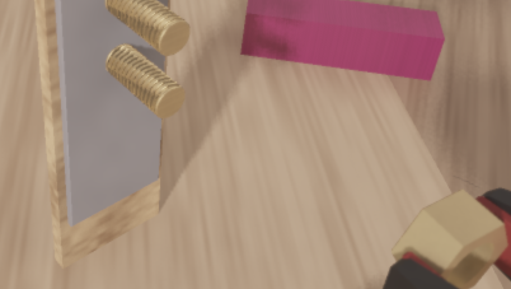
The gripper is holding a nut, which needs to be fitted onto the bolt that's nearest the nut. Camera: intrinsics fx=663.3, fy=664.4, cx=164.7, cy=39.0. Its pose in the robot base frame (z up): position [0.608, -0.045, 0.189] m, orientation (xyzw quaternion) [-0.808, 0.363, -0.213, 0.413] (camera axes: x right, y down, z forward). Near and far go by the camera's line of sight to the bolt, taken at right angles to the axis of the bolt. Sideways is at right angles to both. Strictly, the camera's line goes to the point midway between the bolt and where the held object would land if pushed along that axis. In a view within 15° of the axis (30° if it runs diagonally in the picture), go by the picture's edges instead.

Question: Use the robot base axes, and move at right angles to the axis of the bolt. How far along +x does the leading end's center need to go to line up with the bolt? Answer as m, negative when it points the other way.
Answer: -0.001

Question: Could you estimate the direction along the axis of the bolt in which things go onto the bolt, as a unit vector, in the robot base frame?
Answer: [0.20, 0.98, 0.00]

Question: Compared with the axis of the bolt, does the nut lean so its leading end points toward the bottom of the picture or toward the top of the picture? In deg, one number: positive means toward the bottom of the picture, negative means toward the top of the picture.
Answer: -6.6

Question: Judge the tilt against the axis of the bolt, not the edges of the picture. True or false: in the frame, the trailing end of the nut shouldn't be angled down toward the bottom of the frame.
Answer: True

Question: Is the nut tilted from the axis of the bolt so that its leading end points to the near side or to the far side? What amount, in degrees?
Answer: far side, 6.8°

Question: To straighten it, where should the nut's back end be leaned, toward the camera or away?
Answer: It should be leaned away from the camera.

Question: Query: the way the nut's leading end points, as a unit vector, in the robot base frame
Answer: [0.36, 0.93, -0.01]

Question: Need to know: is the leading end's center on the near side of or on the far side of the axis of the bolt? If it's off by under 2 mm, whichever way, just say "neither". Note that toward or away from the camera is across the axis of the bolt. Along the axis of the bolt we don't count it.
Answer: neither
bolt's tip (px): (175, 38)
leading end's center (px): (429, 229)
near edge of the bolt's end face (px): (165, 30)
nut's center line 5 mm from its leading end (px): (452, 251)
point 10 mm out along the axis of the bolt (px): (202, 59)
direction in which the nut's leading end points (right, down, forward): [-0.48, -0.51, 0.72]
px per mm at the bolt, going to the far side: 2.6
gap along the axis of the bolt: 0.070 m
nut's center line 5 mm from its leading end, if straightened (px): (455, 249)
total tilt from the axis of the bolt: 9.5°
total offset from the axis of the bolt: 0.001 m
